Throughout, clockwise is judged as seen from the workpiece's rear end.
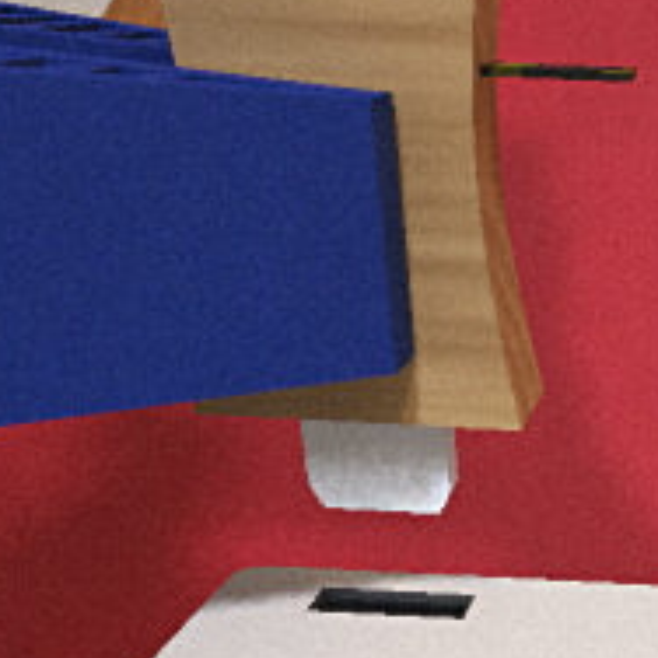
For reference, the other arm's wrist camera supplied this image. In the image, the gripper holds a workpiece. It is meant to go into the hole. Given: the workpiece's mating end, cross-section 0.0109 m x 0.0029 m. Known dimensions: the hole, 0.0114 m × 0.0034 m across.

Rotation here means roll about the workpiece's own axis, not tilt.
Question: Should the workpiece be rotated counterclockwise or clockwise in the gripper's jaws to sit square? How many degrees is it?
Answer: 0°
